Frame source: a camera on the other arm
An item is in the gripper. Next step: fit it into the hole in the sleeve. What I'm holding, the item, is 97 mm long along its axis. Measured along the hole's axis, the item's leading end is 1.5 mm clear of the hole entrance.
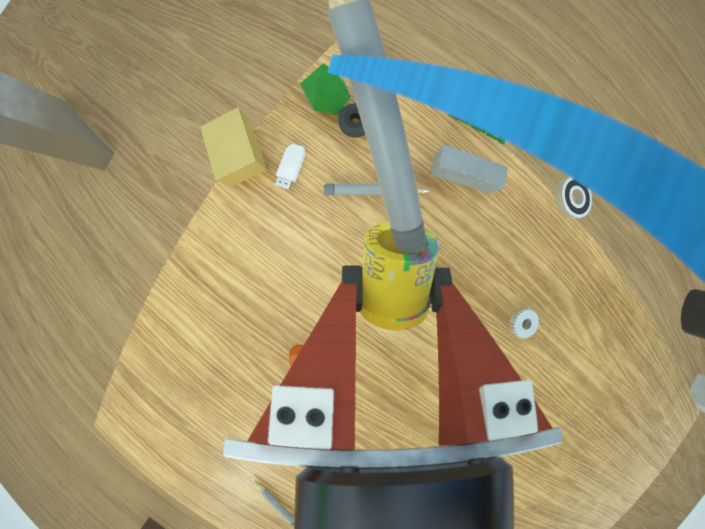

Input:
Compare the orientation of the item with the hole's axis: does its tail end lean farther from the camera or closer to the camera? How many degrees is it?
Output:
closer, 8 deg
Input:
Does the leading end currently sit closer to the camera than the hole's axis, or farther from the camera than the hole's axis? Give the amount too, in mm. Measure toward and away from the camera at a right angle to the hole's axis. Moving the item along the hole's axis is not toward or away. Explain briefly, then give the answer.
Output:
Leading end at (411, 244), hole at (402, 239)
Gap along the axis ≈ 1.5 mm
Pushed straight in, it lands at (410, 248)
Its miss has a component of 7.5 px closer to the camera
Scale that way ≈ 1.52 px/mm
Offset = 7.5 / 1.52 = 4.9 mm
Answer: closer, 4.9 mm
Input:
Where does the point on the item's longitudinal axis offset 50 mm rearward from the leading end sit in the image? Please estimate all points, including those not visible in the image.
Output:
(375, 96)
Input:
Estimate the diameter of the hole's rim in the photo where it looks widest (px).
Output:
50 px
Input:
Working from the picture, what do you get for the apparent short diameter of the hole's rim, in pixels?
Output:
26 px
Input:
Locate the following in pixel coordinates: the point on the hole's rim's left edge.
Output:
(377, 236)
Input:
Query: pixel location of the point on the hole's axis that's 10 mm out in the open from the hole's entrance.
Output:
(405, 214)
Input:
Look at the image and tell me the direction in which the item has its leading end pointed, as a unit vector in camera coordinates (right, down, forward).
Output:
[0.28, 0.73, 0.63]
